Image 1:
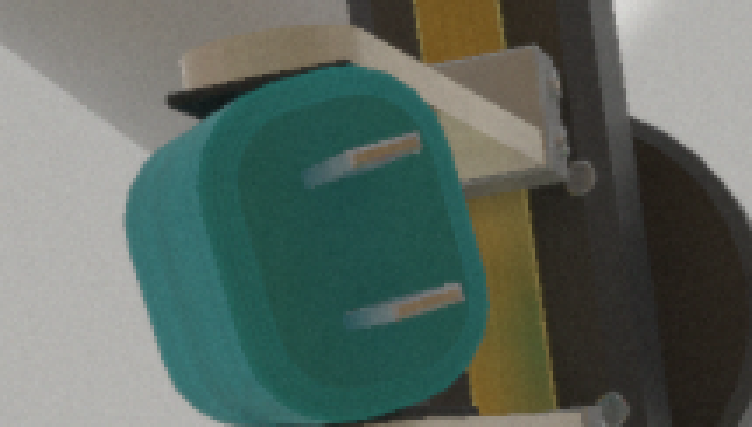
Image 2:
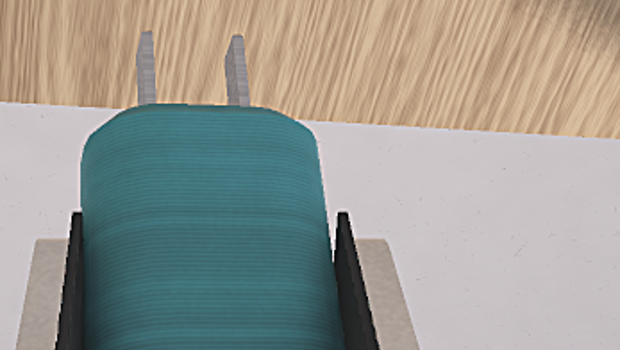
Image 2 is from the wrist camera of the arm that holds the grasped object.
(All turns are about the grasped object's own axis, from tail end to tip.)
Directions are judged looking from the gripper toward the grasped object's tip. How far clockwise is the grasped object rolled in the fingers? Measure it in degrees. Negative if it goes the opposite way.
9
